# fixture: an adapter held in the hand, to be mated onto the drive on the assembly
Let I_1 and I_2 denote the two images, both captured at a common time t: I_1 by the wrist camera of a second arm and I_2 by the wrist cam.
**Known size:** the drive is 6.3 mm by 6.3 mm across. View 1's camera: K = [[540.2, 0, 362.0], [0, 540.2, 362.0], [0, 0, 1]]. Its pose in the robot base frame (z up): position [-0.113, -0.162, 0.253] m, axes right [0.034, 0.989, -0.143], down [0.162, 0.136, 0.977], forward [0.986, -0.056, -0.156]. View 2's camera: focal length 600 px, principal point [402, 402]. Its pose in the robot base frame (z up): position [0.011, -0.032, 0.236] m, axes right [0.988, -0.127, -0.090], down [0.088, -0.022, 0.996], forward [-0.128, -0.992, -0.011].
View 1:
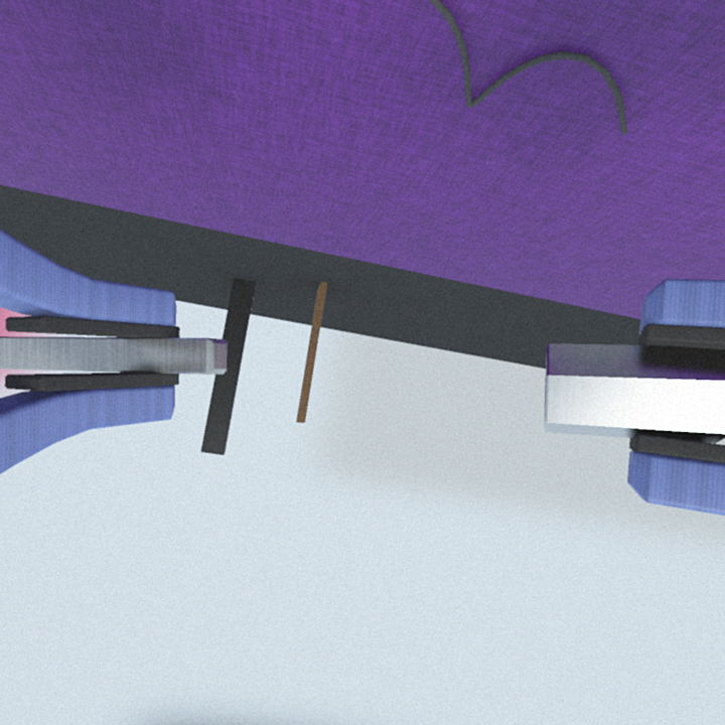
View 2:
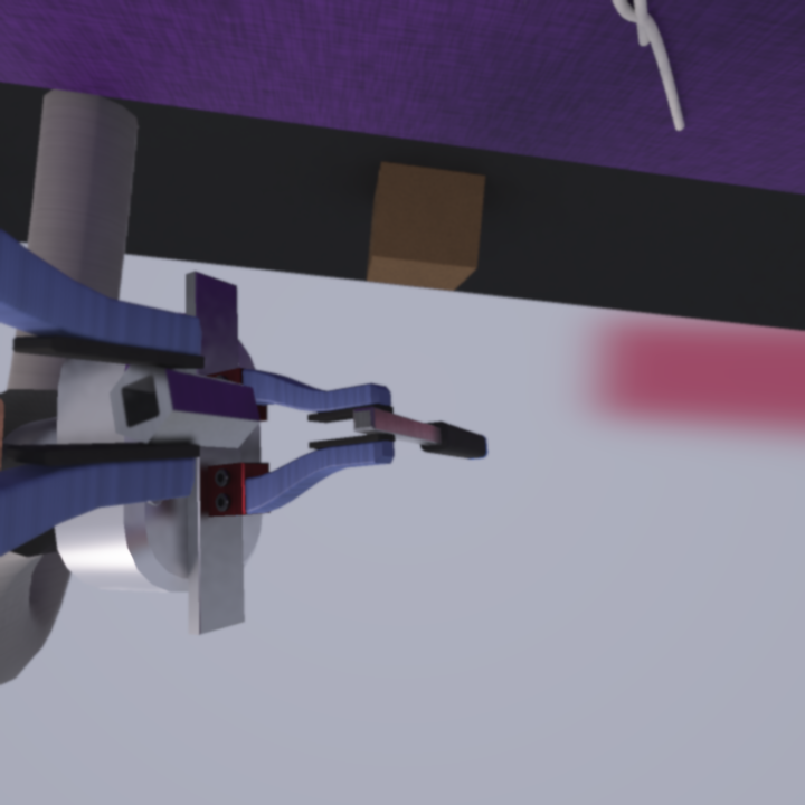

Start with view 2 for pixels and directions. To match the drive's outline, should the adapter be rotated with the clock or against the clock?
with

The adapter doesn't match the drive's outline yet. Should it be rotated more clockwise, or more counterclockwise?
It should be rotated more clockwise.

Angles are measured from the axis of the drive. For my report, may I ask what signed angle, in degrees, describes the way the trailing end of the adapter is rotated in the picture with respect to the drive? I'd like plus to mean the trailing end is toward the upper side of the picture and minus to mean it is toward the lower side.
-2°

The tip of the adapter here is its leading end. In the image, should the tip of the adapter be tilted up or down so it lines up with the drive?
down

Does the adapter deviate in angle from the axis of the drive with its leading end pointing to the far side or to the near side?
near side

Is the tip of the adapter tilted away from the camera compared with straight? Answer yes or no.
no

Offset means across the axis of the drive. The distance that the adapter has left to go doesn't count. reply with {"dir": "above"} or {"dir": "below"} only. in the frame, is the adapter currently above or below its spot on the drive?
{"dir": "below"}

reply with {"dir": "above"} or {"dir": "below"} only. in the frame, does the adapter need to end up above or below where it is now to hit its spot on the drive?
{"dir": "above"}

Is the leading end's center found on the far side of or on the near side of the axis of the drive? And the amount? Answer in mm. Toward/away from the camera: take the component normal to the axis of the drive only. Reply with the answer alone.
2.3 mm to the far side
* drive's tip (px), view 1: [220, 356]
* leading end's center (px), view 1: [545, 388]
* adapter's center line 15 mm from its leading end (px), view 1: [660, 393]
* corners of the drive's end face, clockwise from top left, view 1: [213, 341], [228, 342], [227, 370], [212, 371]
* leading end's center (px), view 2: [232, 413]
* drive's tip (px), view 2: [362, 419]
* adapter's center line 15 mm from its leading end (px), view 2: [173, 406]
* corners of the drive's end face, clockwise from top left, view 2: [353, 410], [371, 408], [372, 428], [354, 429]
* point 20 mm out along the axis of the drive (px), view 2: [330, 411]
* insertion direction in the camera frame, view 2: [0.33, 0.12, 0.94]
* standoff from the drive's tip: 54.7 mm
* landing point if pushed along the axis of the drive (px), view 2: [351, 434]
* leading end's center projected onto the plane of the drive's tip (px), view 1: [209, 379]
